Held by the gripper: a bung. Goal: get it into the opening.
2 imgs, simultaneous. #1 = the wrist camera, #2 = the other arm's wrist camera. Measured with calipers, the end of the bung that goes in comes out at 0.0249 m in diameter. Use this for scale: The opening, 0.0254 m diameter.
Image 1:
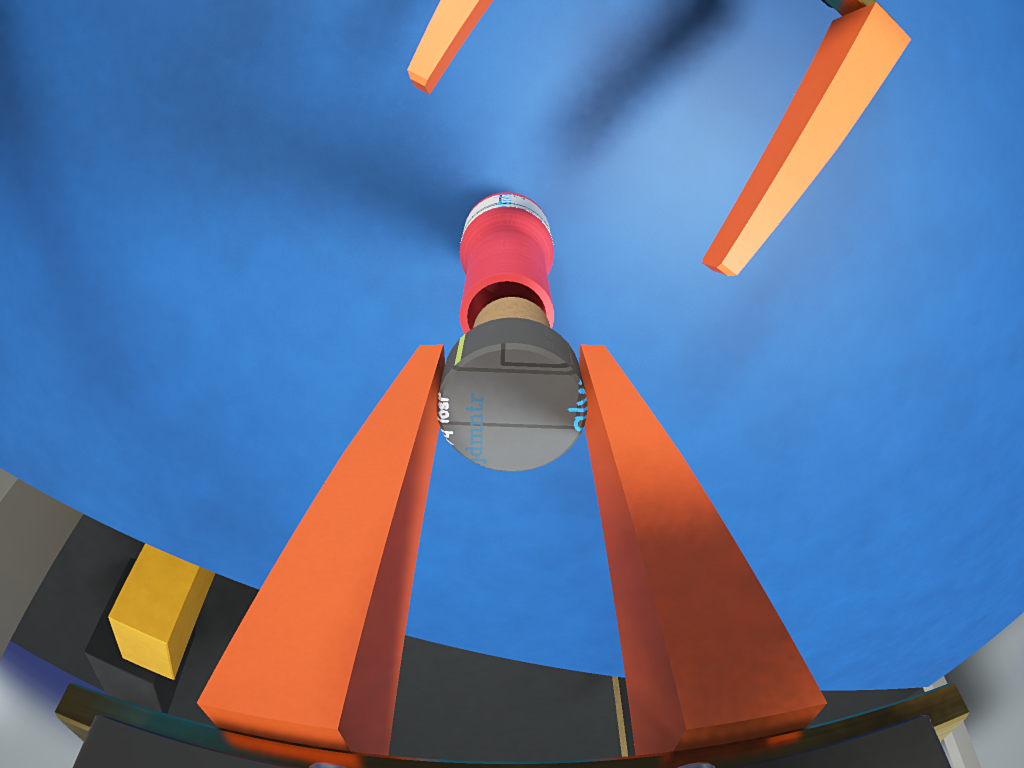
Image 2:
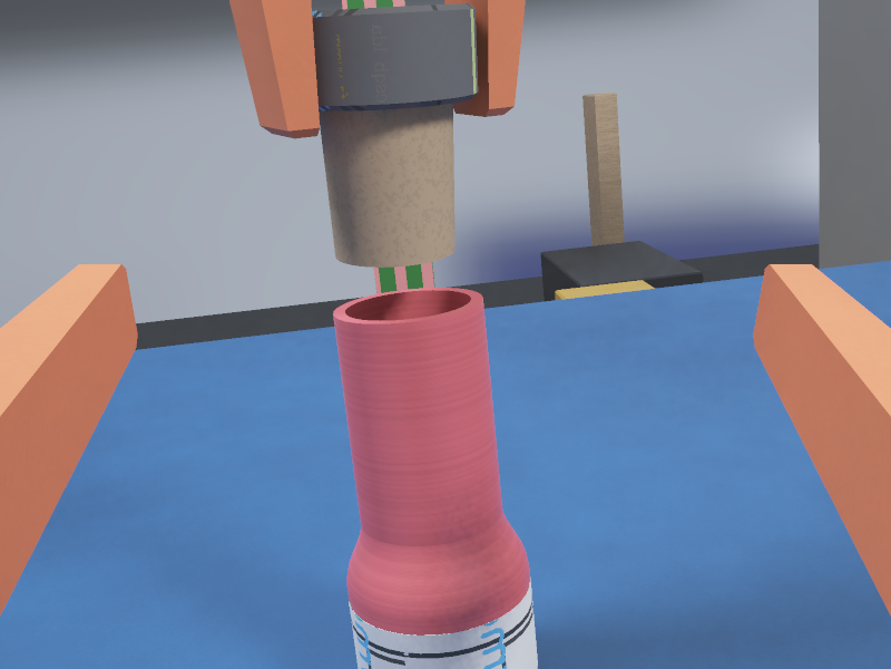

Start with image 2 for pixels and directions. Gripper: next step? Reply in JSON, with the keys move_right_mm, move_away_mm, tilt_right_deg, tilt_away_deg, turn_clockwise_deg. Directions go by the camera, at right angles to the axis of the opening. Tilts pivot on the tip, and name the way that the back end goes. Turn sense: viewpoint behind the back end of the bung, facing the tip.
{"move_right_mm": 1.3, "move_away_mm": 0.8, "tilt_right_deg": -3, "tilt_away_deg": 4, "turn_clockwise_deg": 0}
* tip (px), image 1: [511, 333]
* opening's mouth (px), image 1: [506, 317]
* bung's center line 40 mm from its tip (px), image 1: [511, 401]
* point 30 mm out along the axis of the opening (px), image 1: [506, 367]
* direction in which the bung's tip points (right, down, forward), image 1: [0.00, -0.49, 0.87]
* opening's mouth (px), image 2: [408, 304]
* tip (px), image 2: [395, 252]
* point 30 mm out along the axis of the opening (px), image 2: [391, 153]
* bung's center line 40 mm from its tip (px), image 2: [381, 39]
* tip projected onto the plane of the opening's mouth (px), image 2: [401, 306]
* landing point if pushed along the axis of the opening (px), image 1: [511, 317]
